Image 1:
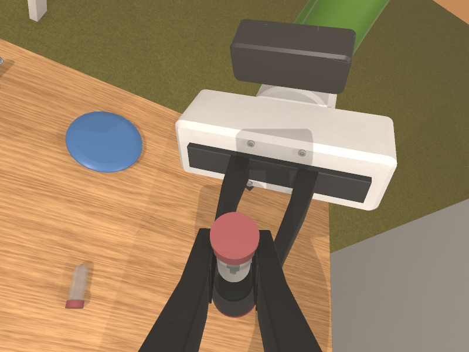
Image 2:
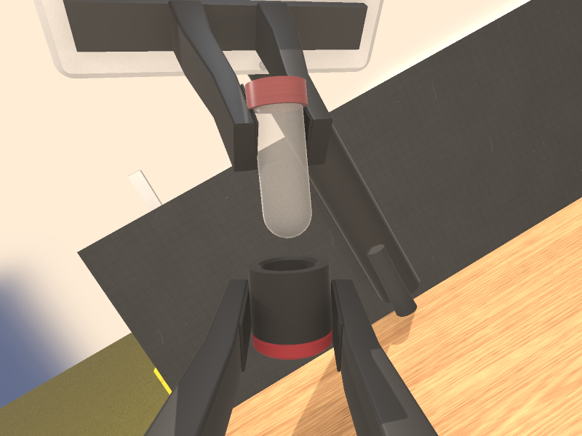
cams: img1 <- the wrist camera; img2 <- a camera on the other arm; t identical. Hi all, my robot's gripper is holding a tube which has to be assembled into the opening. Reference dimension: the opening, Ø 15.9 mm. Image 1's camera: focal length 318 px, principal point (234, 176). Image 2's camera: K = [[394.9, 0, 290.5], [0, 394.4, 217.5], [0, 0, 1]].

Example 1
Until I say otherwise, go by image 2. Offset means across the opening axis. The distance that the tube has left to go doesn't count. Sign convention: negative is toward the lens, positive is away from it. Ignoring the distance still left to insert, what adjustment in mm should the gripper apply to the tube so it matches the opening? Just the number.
2.8

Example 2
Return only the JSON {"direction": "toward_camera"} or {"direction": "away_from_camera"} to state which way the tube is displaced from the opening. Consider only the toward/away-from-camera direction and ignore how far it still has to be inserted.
{"direction": "toward_camera"}

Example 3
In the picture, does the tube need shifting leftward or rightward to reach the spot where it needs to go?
It needs shifting leftward.

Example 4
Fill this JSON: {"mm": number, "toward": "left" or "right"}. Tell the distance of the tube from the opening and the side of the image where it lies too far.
{"mm": 0.7, "toward": "right"}

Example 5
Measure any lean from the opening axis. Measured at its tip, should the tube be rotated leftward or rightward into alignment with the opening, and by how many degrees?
Leftward, 2°

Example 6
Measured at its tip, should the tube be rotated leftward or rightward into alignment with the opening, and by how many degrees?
Leftward, 2°

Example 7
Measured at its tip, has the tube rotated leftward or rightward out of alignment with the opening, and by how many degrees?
Rightward, 2°
